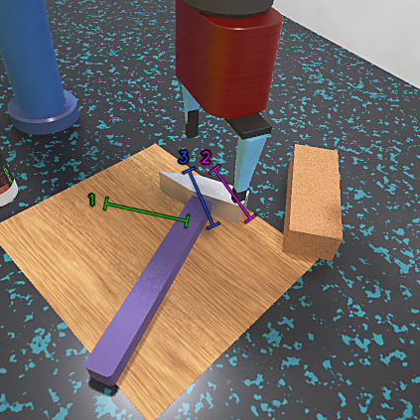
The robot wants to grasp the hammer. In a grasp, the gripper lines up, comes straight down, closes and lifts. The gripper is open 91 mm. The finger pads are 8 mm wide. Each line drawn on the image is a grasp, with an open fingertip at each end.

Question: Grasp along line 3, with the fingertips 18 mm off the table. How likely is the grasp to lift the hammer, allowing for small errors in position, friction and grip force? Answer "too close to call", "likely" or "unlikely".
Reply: likely
